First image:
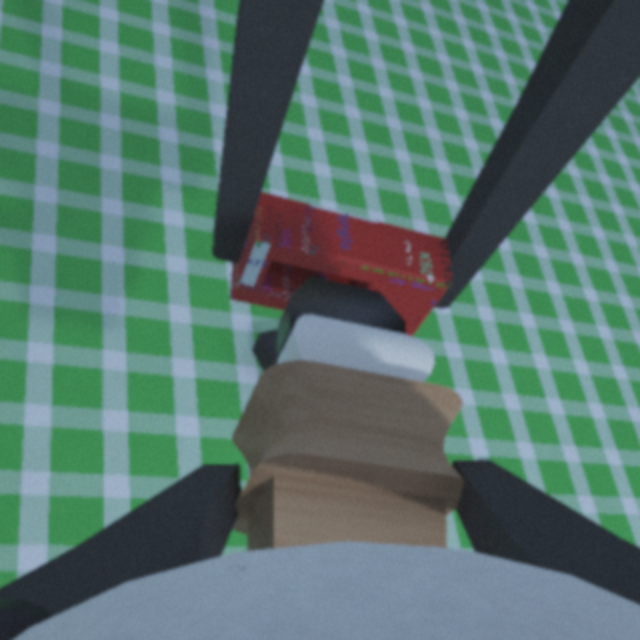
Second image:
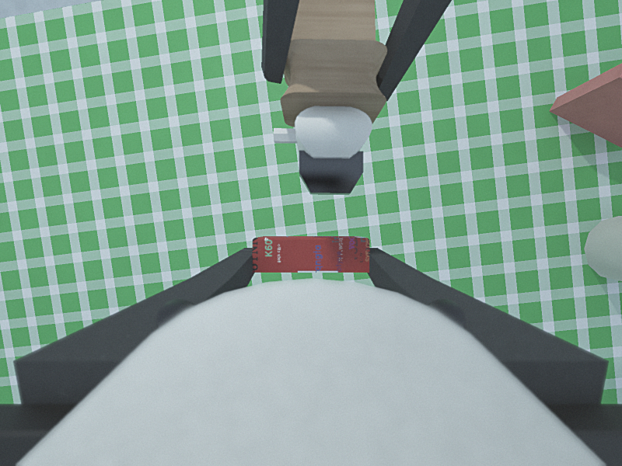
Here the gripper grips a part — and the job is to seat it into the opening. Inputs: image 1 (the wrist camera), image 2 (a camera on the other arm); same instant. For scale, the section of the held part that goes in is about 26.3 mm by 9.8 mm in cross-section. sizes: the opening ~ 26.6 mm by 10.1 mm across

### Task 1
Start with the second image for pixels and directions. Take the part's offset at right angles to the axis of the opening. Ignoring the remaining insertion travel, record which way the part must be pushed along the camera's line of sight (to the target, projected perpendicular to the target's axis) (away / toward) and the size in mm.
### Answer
Away, 21.0 mm
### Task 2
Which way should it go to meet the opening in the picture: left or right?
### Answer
Left
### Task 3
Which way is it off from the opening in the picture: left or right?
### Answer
Right
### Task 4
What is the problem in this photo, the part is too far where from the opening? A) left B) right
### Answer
B
